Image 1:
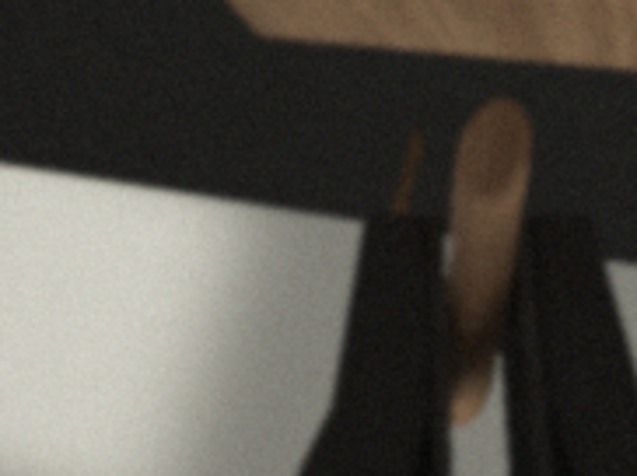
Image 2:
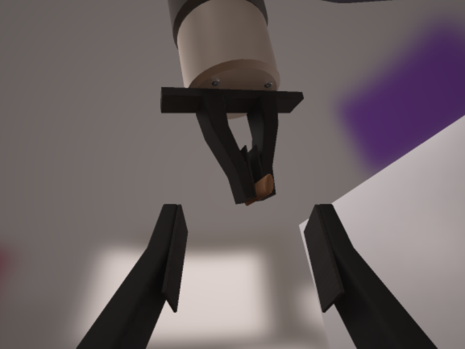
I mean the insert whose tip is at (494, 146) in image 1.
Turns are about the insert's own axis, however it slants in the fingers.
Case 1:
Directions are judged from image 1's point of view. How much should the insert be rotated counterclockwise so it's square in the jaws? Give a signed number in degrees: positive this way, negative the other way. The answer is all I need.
15
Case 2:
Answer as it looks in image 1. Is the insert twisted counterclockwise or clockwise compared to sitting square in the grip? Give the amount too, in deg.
Clockwise, 15°
